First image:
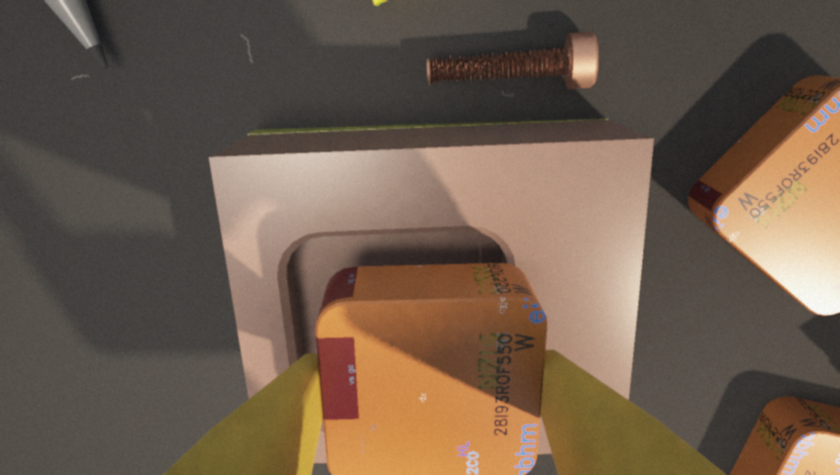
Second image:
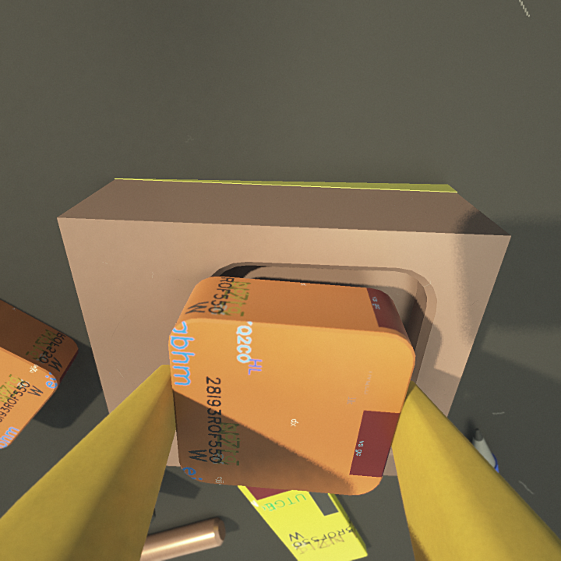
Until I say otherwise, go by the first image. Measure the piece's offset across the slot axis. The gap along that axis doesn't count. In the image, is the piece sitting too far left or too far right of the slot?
Right

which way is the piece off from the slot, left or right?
right

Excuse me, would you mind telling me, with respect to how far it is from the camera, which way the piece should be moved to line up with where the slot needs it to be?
Nearer the camera

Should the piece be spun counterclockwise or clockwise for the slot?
Counterclockwise

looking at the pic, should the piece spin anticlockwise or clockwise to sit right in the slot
anticlockwise

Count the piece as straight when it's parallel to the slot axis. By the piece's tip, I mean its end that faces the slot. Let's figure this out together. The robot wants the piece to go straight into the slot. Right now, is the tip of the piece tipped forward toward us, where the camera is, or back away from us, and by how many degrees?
Forward toward us, 2 degrees.

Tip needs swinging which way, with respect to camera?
Away from the camera.
